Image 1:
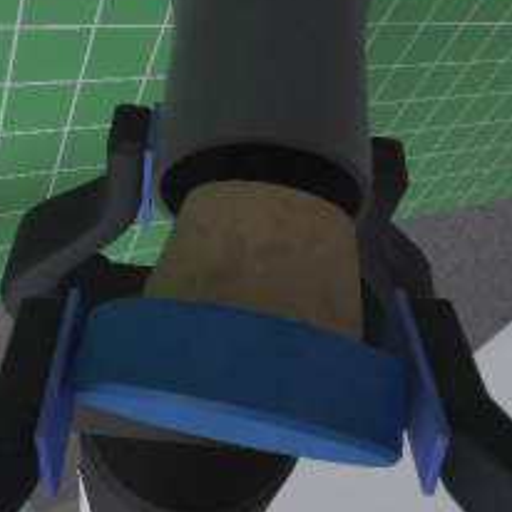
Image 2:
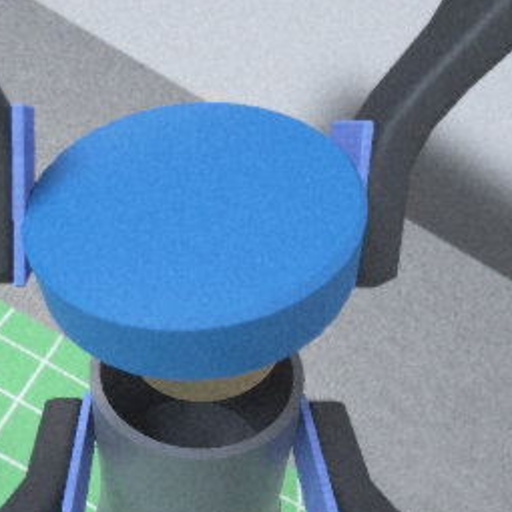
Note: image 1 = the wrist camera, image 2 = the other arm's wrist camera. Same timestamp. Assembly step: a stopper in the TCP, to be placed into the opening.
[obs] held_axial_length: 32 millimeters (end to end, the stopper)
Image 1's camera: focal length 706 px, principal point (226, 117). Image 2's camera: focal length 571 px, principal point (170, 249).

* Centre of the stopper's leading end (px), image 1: (269, 217)
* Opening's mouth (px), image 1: (259, 198)
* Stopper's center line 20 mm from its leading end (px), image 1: (246, 344)
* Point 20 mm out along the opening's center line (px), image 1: (253, 315)
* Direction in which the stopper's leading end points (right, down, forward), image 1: [0.20, -0.86, 0.46]
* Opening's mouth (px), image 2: (196, 364)
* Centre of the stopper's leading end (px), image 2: (203, 332)
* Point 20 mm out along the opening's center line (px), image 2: (200, 275)
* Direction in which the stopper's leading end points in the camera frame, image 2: [0.10, 0.71, 0.70]
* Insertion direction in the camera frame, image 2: [-0.01, 0.80, 0.60]
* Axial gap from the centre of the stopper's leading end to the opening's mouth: 4.9 mm
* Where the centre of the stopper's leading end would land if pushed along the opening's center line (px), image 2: (202, 351)
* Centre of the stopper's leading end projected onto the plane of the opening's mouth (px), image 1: (270, 191)
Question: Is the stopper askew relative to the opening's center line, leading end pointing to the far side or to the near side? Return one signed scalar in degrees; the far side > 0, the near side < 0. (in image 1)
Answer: -7
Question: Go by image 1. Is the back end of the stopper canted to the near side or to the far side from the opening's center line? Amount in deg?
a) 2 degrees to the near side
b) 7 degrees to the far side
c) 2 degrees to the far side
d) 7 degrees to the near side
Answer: b
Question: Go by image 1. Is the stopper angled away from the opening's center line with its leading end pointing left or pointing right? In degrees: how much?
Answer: 7 degrees right
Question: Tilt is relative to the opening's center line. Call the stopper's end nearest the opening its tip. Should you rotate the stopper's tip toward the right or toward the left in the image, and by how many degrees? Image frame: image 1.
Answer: Toward the left, 7°
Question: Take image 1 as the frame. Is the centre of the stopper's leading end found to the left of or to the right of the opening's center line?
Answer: Right
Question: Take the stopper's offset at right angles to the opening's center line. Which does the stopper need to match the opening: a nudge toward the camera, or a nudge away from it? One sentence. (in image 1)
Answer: It needs a nudge away from the camera.
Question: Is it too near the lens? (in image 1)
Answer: Yes
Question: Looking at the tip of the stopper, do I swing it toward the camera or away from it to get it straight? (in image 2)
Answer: Toward
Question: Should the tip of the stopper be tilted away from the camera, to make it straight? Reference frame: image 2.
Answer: No
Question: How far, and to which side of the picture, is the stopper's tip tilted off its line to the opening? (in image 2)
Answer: 6° to the right
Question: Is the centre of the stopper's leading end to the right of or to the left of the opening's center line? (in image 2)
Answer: Right
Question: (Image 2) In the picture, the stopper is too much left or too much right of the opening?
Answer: Too much right
